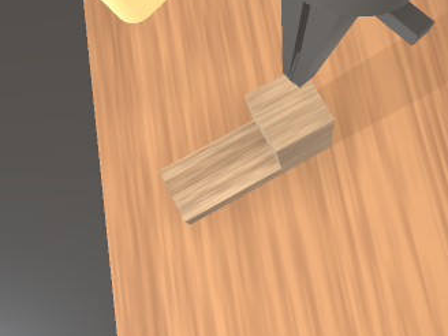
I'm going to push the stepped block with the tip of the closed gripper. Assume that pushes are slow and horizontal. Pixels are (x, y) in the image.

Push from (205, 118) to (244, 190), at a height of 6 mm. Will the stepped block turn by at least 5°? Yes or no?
Yes
